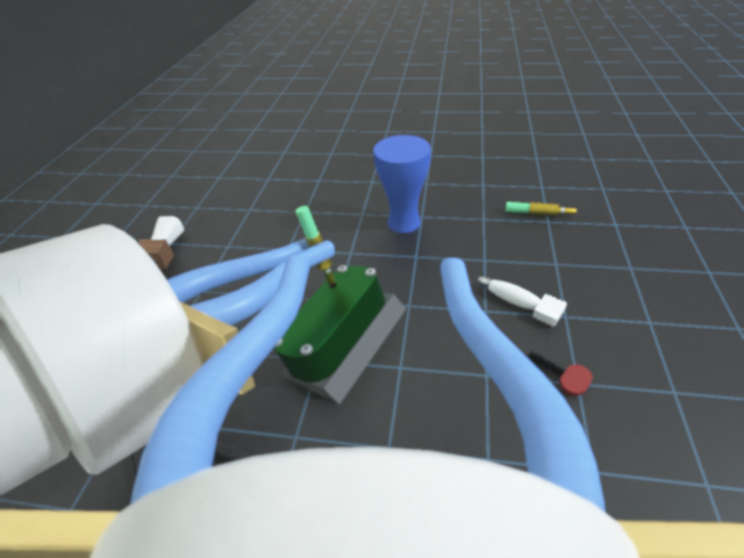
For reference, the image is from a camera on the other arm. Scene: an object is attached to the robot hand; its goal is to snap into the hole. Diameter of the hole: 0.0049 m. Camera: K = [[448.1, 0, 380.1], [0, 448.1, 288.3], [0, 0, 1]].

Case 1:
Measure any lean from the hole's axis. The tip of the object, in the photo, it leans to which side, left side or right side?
left
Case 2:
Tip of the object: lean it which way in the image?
Right
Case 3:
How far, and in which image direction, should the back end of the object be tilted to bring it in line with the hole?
2° to the left
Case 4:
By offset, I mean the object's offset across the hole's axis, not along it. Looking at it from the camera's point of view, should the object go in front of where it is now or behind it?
front
